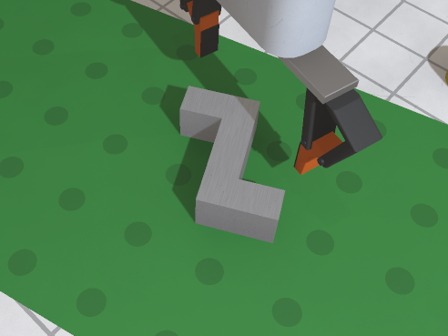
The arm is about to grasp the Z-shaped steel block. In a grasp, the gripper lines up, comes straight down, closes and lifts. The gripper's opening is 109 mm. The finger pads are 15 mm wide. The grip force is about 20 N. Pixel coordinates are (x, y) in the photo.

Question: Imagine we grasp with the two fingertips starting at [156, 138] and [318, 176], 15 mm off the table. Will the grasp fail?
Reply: No.
